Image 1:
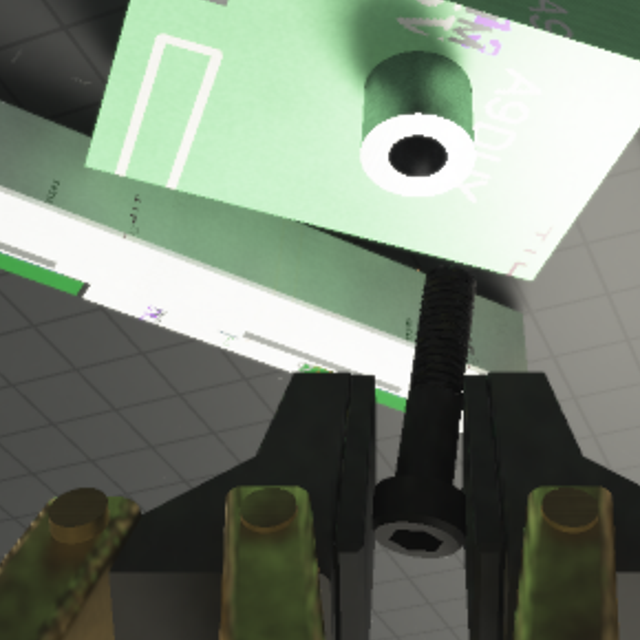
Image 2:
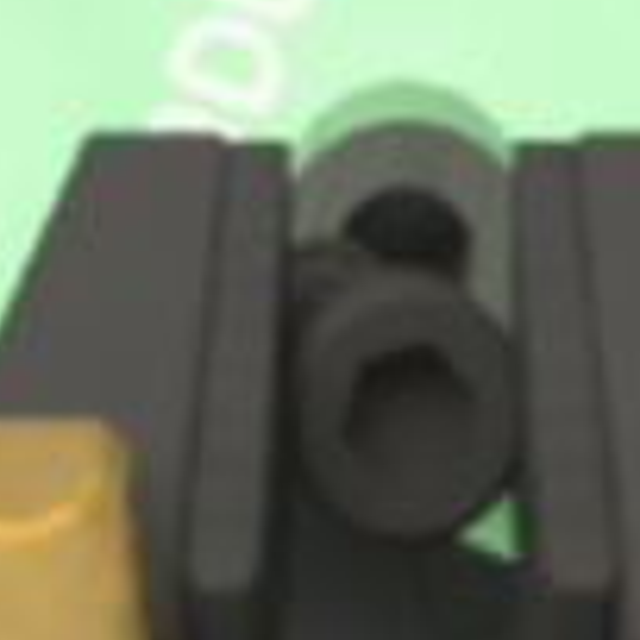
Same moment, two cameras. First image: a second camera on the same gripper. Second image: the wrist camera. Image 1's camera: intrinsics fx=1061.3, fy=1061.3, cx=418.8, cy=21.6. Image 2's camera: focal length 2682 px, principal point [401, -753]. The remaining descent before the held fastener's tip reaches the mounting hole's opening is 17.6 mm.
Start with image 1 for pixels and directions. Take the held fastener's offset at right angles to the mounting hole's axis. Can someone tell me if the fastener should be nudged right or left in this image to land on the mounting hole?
It should be nudged left.
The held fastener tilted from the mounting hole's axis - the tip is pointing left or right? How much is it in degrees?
right, 8°
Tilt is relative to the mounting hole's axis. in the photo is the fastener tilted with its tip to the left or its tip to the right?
right
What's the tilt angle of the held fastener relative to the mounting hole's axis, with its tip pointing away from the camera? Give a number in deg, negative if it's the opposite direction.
-6
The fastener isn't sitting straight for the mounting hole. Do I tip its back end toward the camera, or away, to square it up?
Toward
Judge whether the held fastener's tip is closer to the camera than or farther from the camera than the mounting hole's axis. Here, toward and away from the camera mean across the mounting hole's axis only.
farther
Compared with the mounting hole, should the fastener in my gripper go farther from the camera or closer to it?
It should go closer to the camera.
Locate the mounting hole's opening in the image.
[417, 156]
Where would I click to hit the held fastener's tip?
[450, 279]
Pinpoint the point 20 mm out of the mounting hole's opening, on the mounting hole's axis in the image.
[417, 284]
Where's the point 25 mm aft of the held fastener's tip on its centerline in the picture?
[421, 499]
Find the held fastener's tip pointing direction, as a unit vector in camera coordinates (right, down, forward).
[0.14, -0.68, 0.72]
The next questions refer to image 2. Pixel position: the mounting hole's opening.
[404, 258]
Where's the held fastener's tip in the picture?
[325, 299]
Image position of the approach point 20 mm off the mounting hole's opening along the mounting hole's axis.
[405, 362]
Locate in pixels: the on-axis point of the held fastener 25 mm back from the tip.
[395, 396]
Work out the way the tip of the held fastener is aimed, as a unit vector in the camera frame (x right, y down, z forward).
[-0.14, 0.23, 0.96]
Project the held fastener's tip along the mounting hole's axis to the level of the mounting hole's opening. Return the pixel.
[334, 215]
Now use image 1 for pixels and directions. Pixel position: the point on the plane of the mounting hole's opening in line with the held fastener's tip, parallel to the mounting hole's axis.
[447, 169]
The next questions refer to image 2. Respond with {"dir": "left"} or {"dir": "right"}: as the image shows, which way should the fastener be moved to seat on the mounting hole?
{"dir": "right"}
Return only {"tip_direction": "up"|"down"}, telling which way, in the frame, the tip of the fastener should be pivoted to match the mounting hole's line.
{"tip_direction": "up"}
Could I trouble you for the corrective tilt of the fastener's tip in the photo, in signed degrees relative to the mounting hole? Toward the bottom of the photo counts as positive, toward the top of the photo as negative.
-6°
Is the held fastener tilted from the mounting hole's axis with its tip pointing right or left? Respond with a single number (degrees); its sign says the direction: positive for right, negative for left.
-8
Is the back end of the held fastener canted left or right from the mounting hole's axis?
right
